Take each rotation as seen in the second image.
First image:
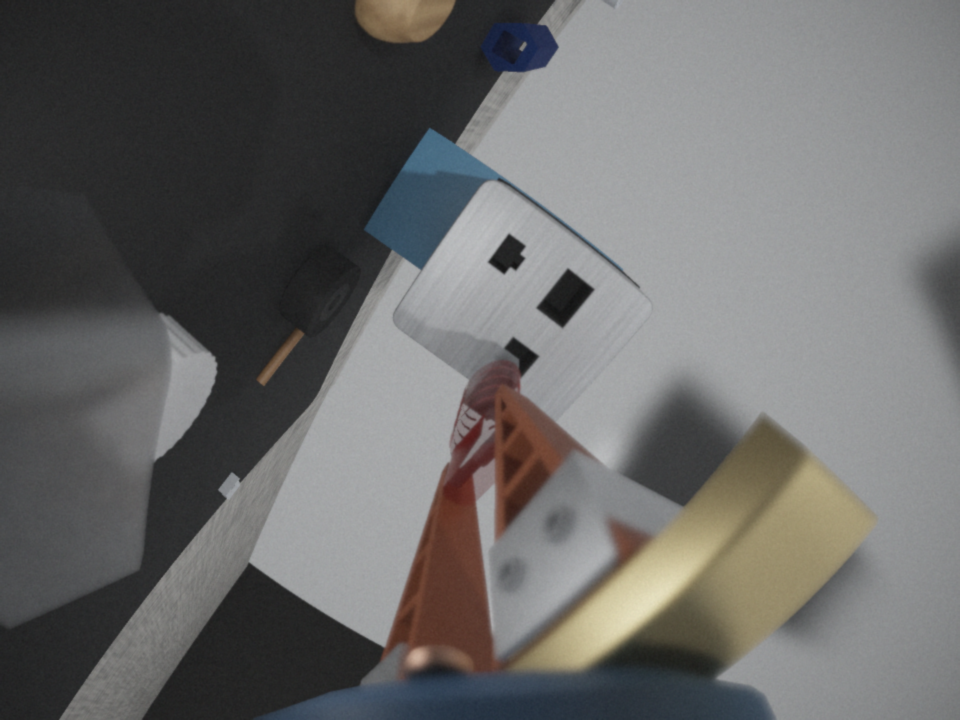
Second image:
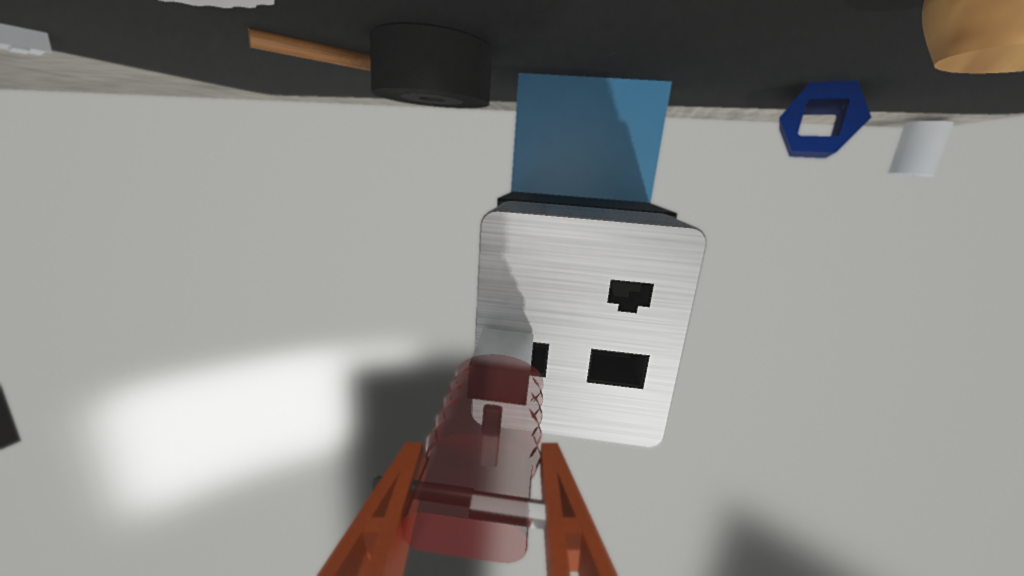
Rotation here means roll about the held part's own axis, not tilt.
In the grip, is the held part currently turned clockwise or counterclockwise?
Clockwise
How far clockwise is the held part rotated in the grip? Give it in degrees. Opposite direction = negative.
5.1
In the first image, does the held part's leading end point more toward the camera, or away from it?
Away
